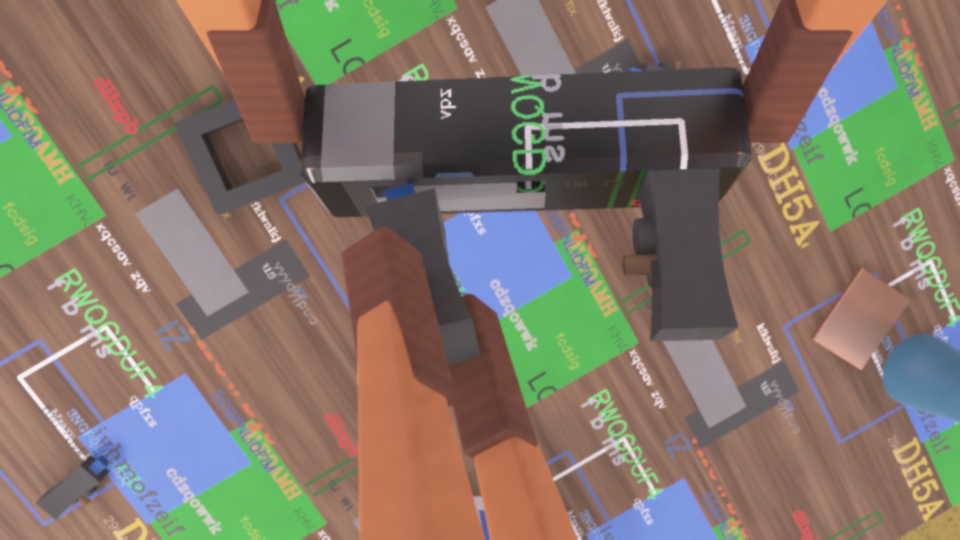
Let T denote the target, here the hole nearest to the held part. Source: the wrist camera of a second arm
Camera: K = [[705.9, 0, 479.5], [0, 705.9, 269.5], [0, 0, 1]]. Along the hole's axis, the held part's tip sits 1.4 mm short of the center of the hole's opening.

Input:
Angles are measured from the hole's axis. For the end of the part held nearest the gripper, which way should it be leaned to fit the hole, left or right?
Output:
left
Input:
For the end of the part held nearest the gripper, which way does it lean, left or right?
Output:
right
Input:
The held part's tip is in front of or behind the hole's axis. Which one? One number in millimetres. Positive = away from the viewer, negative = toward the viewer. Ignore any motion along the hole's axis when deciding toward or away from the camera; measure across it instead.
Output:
-1.8
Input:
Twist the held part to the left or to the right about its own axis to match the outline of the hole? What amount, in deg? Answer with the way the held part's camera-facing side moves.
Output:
1.1° right
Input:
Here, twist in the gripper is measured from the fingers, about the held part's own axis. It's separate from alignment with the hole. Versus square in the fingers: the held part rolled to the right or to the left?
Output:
right
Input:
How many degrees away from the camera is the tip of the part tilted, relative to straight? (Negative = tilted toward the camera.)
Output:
24.5°
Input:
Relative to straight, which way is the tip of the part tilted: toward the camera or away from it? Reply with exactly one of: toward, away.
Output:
away
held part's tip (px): (401, 196)
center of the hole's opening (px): (388, 191)
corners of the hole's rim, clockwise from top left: (370, 186), (400, 185), (405, 196), (376, 197)
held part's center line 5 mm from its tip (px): (406, 218)
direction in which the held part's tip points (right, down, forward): [-0.23, -0.75, 0.62]
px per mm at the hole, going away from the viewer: 2.4
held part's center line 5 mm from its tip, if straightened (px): (400, 226)
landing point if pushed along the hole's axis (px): (401, 187)
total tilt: 26.3°
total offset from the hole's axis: 2.8 mm
